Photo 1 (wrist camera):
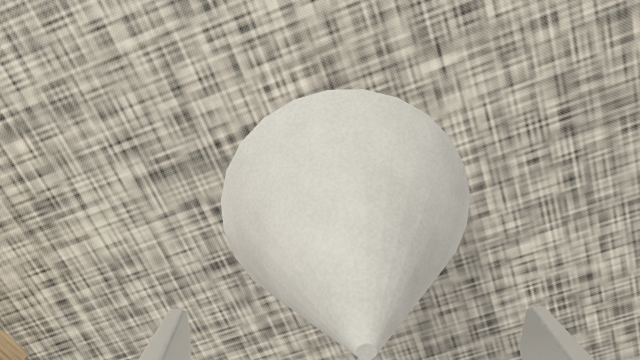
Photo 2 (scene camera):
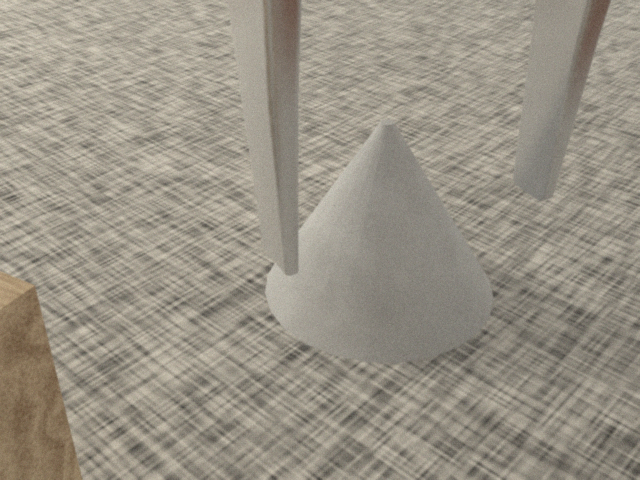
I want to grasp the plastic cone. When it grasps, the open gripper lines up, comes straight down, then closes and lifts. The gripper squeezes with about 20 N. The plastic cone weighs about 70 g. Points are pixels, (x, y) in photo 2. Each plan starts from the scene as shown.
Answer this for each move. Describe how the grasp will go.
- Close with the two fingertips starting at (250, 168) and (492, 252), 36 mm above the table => It slips out of the fingers as they lift.
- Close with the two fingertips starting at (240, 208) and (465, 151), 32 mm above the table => It slips out of the fingers as they lift.
